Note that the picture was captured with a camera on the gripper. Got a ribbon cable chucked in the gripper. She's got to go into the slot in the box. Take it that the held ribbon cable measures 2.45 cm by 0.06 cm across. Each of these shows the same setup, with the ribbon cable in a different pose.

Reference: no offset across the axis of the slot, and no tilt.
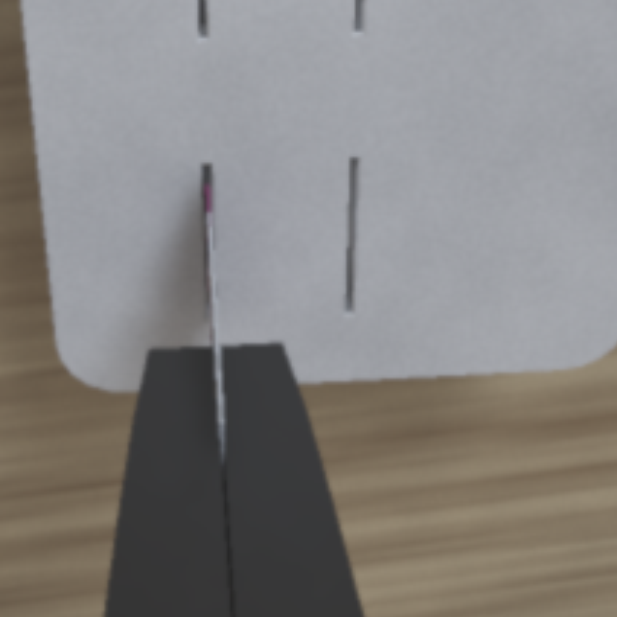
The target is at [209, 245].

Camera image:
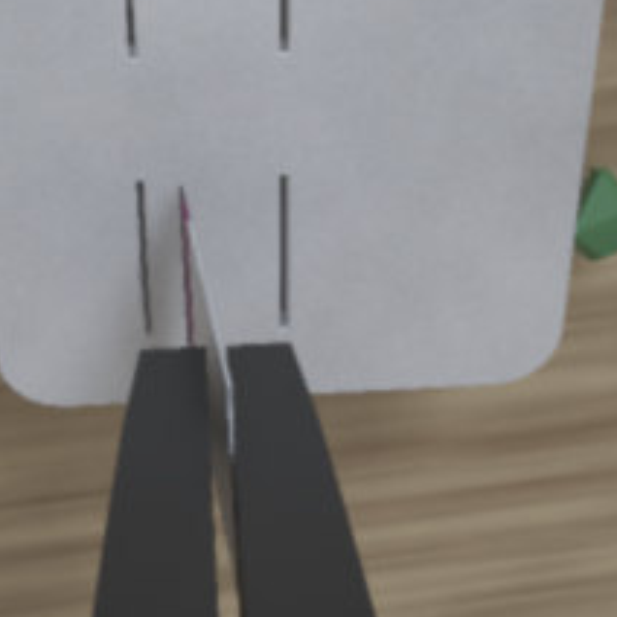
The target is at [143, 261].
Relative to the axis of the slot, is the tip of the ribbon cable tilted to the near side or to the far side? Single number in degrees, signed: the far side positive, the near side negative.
8
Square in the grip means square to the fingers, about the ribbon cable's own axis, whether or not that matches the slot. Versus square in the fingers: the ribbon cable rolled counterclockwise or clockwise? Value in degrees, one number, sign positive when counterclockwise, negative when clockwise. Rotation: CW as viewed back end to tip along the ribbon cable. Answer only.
1
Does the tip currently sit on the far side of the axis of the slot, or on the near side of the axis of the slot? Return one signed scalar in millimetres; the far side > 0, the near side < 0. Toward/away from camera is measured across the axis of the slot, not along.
-0.5
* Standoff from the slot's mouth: 2.7 mm

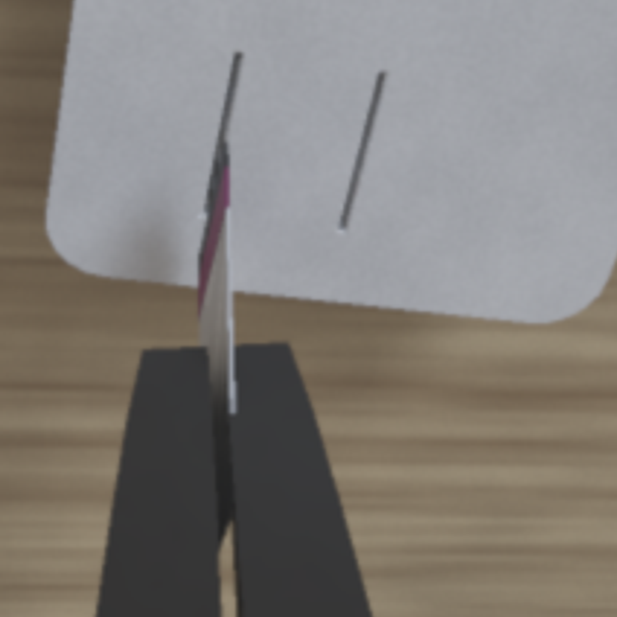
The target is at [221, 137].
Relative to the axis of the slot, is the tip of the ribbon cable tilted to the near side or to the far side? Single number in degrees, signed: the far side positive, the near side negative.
-19
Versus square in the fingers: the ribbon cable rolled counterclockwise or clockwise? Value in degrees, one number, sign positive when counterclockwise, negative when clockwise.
-8
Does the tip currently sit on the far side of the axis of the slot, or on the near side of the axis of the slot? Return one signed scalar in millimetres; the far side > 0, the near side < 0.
5.4
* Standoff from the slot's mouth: 6.7 mm

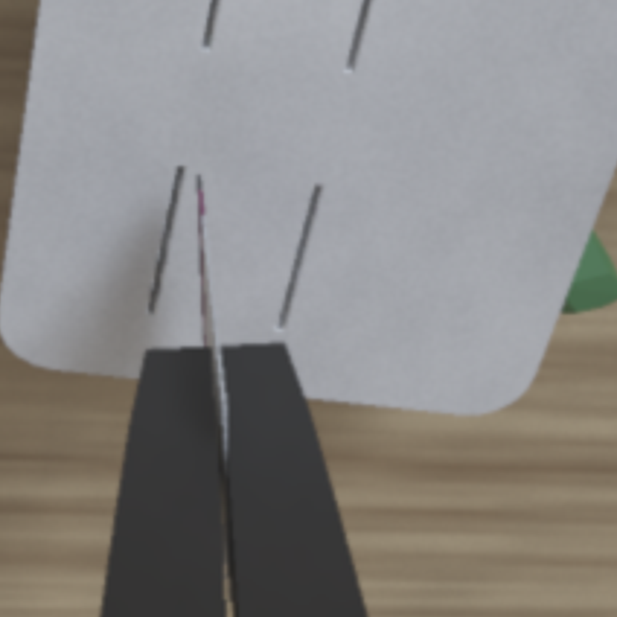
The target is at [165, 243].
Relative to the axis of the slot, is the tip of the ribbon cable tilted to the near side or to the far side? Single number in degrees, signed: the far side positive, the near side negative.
3
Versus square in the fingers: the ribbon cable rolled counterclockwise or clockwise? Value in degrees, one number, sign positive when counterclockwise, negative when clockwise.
0
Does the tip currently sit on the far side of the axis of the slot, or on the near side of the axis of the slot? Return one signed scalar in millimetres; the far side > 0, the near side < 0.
-2.5
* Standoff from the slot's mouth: 6.3 mm

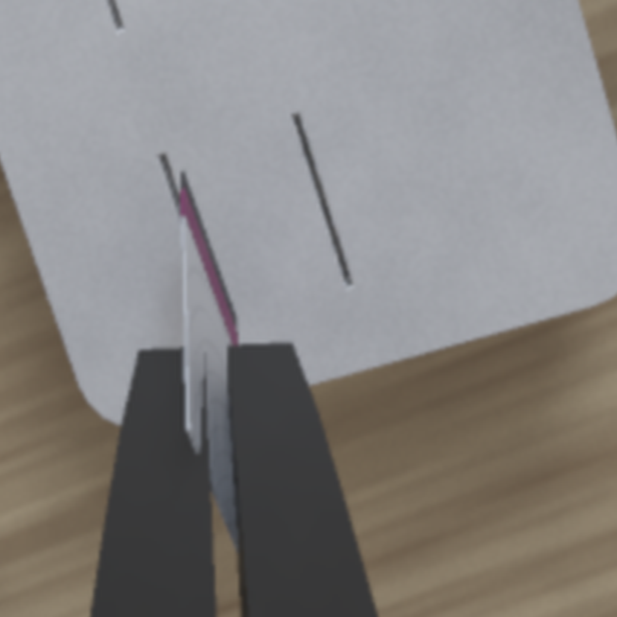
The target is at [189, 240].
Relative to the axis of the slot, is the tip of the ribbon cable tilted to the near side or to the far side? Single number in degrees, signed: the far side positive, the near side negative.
-16
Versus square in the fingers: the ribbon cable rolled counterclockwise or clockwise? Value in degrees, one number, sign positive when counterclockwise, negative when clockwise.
15
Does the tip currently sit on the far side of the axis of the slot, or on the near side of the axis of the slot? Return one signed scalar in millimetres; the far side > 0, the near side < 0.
-1.7
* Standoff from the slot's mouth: 5.1 mm

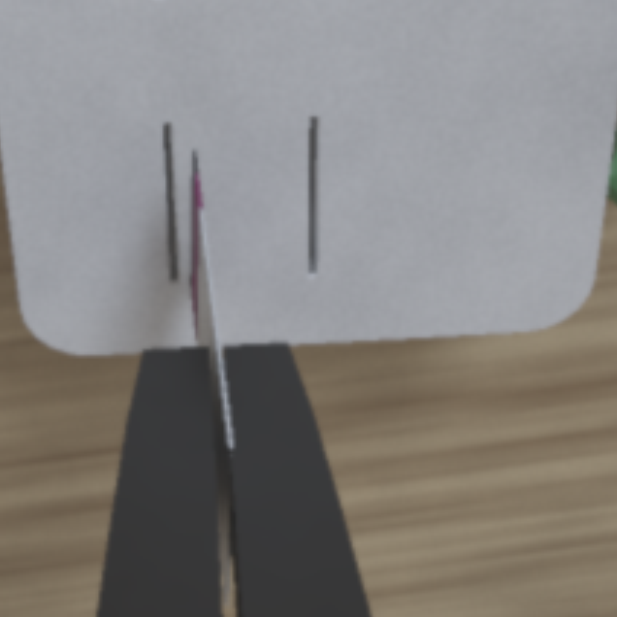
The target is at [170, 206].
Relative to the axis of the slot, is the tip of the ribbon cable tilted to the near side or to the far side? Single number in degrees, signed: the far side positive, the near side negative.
-11
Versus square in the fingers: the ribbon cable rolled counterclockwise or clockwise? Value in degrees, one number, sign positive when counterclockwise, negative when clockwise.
-2
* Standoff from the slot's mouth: 3.4 mm

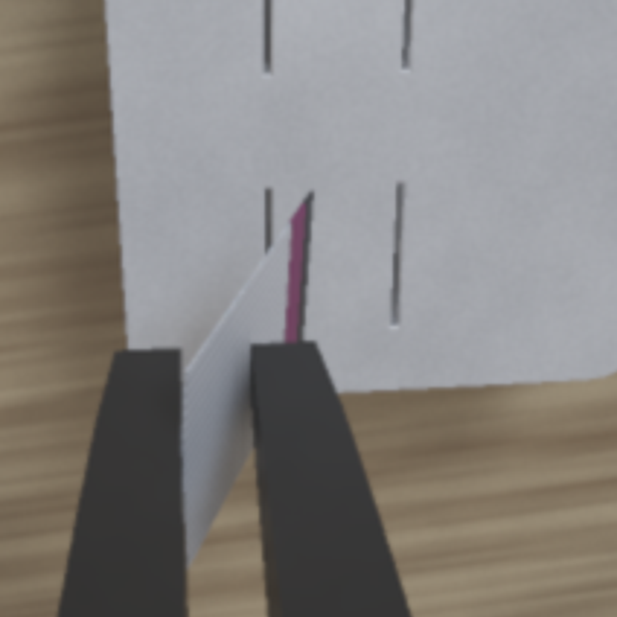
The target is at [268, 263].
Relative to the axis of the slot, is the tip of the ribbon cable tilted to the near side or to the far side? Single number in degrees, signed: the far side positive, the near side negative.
11
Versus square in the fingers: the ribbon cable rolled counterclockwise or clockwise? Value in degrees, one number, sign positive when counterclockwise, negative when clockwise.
-4
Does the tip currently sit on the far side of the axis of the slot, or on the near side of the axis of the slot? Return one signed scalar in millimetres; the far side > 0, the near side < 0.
-7.3
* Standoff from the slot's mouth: 14.6 mm

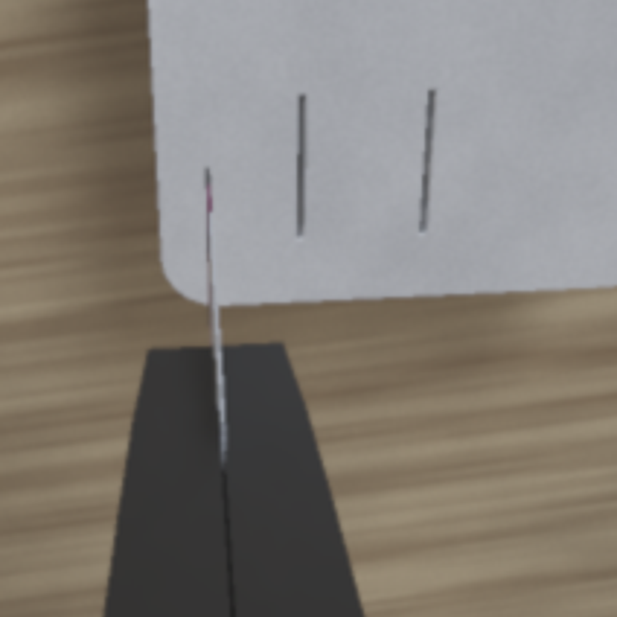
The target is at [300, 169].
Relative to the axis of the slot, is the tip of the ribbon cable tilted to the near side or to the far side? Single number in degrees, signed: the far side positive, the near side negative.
0
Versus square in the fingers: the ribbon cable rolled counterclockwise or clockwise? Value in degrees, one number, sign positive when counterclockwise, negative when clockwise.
-1
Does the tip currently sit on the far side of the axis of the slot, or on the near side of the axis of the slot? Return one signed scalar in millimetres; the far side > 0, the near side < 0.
-2.8
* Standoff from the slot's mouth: 20.0 mm
